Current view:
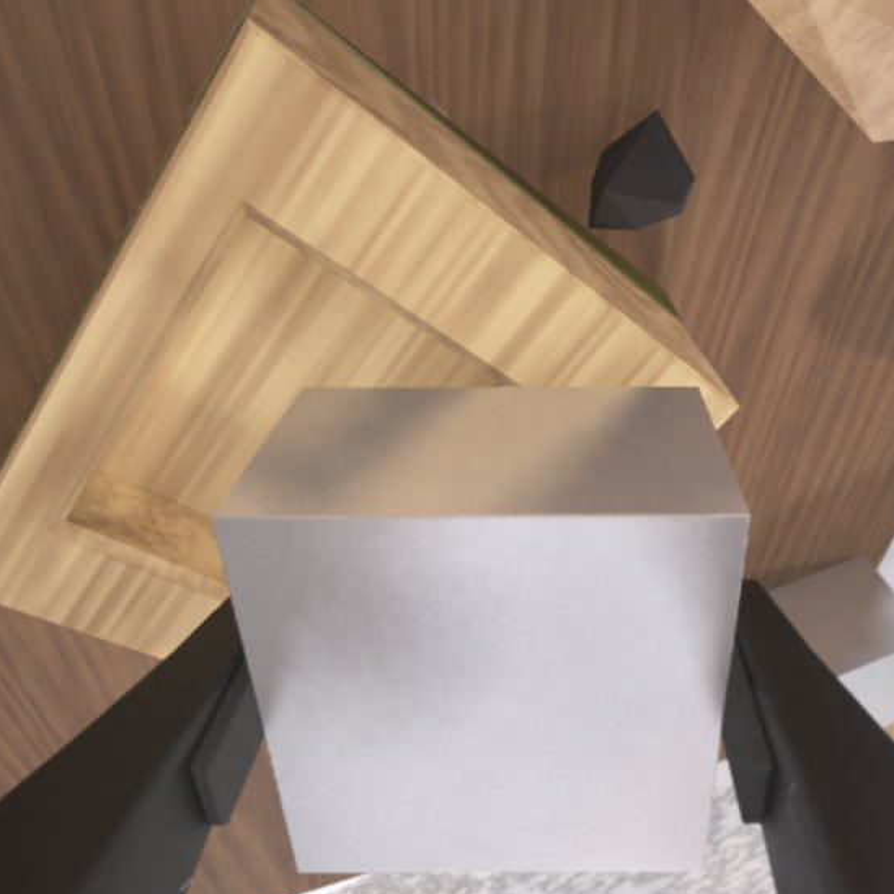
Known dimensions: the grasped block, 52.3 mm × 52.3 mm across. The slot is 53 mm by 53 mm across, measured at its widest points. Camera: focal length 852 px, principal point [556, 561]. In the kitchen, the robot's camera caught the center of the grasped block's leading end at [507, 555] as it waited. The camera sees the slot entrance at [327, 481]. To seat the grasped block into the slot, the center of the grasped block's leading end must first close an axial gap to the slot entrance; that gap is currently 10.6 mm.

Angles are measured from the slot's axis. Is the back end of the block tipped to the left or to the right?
left

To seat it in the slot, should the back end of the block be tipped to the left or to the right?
right

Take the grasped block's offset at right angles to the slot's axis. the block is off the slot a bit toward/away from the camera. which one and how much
away, 9.5 mm

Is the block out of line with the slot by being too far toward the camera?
No

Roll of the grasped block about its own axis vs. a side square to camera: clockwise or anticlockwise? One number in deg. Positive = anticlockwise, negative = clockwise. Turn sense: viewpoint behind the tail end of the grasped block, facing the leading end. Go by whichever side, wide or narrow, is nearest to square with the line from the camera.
+7

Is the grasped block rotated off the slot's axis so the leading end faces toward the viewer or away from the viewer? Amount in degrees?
away, 9°

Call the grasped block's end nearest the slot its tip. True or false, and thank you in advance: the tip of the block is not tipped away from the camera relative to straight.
False
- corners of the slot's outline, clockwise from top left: [247, 223], [576, 437], [380, 654], [61, 528]
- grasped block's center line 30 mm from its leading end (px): [495, 686]
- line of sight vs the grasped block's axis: 31°
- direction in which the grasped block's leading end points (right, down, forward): [0.00, -0.52, 0.85]
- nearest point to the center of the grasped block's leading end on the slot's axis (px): [327, 525]
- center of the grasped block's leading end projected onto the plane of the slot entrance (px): [496, 512]
